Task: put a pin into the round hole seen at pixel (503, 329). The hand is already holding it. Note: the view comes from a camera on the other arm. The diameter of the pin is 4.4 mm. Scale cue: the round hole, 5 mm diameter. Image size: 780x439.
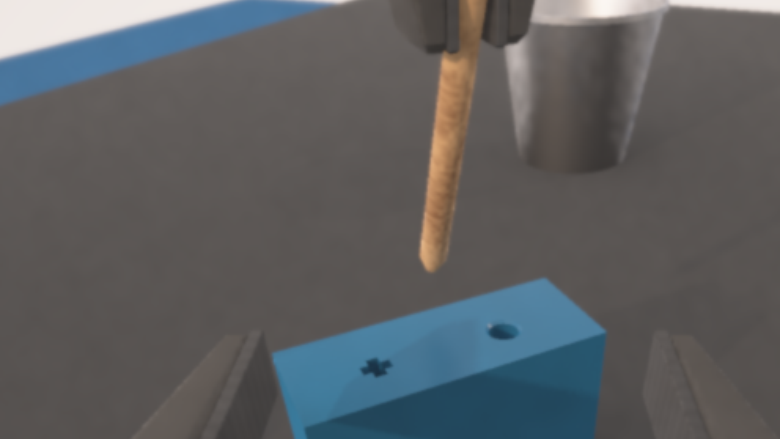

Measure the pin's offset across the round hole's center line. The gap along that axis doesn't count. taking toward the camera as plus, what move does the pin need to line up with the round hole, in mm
+8.7 mm

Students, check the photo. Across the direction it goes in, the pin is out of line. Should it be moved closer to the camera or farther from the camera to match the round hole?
Closer

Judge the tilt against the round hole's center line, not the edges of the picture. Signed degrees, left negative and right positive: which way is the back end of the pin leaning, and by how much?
+10°

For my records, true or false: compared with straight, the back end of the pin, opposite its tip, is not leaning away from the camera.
True

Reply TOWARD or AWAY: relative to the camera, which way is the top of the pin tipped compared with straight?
TOWARD

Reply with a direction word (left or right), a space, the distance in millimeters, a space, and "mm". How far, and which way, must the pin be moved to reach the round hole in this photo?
right 11.7 mm

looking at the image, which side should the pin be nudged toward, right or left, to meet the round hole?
right

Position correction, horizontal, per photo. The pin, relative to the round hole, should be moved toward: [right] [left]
Right
